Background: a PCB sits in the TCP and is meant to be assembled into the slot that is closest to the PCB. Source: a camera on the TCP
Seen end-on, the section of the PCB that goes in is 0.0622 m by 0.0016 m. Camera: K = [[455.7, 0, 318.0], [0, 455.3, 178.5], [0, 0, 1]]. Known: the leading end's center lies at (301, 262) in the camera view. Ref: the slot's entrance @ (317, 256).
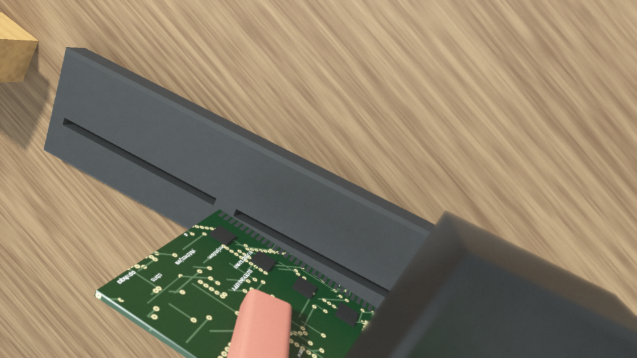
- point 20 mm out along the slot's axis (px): (299, 284)
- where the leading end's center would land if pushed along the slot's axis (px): (308, 252)
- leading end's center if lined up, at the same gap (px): (310, 267)
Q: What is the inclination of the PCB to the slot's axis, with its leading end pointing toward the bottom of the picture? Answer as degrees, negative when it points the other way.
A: 0
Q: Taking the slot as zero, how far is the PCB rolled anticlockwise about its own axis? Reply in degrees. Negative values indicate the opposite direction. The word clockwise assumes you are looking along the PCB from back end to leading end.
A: -4
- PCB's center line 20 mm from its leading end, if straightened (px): (279, 293)
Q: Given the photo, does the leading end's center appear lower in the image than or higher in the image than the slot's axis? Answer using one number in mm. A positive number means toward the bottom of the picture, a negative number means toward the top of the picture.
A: -1
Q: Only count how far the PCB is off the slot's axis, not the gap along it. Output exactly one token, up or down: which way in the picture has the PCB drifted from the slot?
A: up
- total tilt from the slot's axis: 0 deg
